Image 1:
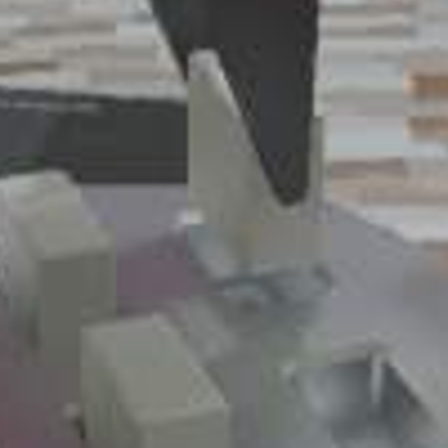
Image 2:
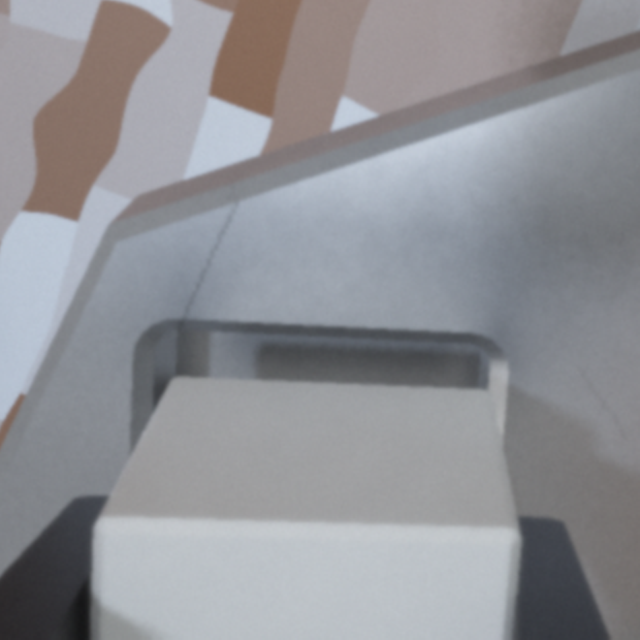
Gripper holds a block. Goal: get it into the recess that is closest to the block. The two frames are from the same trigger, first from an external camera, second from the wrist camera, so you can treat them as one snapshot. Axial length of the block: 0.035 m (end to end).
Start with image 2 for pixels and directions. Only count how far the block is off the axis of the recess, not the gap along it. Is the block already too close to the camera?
No
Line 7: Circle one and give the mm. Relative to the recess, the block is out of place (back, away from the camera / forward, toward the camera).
Back, away from the camera, 0.6 mm
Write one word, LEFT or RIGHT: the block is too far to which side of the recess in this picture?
RIGHT
